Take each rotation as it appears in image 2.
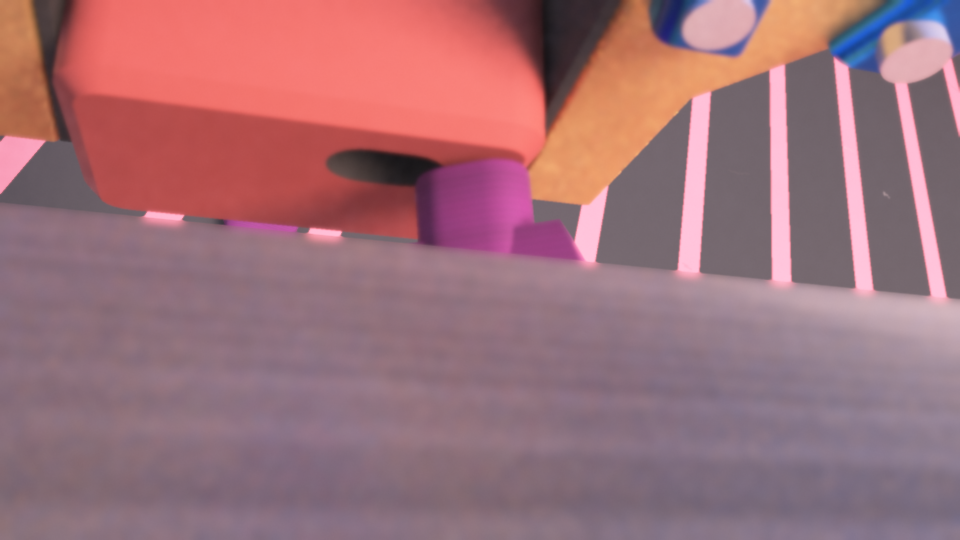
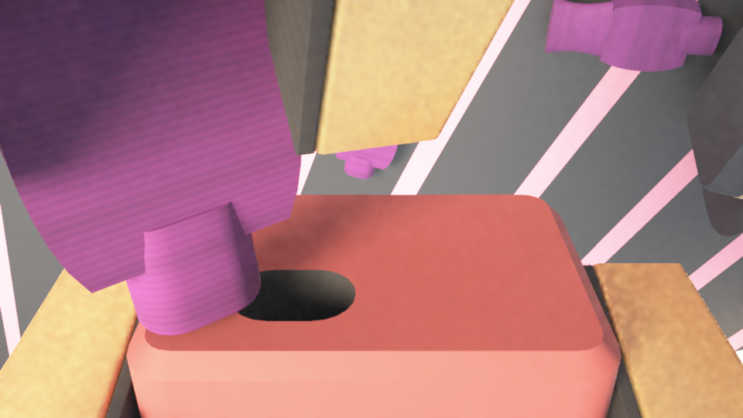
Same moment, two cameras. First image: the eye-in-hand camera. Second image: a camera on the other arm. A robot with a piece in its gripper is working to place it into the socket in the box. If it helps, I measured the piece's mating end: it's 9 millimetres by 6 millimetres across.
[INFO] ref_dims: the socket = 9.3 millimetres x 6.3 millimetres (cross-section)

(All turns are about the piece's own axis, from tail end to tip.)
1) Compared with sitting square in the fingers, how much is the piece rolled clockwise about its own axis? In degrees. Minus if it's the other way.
-16
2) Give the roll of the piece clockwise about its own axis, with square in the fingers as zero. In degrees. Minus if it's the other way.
-16
